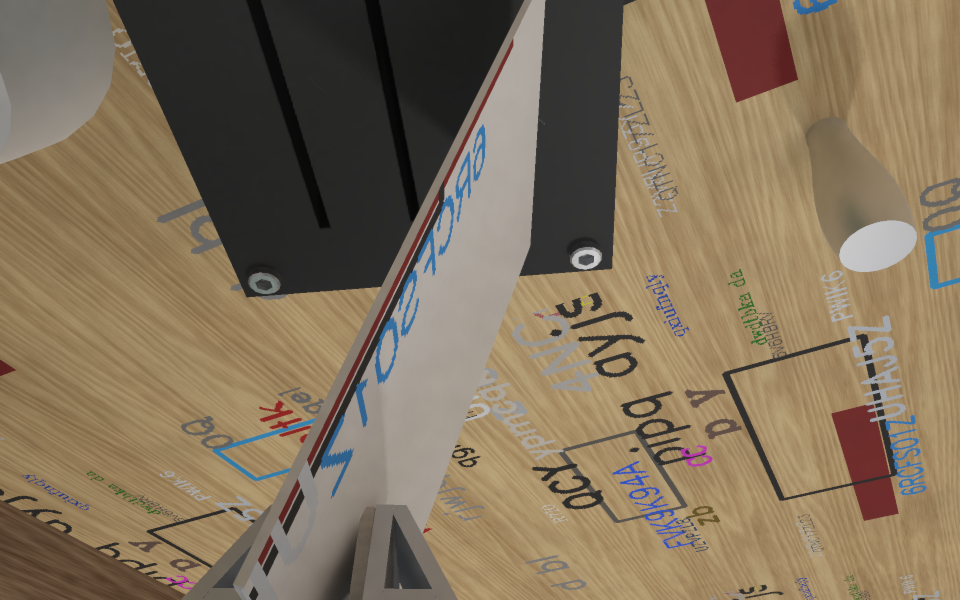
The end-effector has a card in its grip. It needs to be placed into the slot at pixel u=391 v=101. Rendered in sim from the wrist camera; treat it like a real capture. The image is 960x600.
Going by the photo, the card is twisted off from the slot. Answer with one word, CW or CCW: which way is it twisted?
CW
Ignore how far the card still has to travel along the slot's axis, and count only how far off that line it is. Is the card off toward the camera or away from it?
toward
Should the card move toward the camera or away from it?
away
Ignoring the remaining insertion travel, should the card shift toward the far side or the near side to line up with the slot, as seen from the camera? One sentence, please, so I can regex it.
It should shift toward the far side.
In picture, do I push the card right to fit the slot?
No
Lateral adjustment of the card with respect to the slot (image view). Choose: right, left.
Left
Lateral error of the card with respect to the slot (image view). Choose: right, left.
Right
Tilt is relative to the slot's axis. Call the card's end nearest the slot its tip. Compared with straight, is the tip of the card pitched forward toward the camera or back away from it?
The tip is pitched forward toward the camera.
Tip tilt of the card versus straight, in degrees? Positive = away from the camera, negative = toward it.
-2°
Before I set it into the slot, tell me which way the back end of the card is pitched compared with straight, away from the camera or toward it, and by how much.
Away from the camera by 2°
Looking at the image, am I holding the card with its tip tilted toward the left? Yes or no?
No
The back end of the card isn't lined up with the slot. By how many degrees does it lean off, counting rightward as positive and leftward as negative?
-19°
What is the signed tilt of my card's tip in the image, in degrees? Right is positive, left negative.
19°
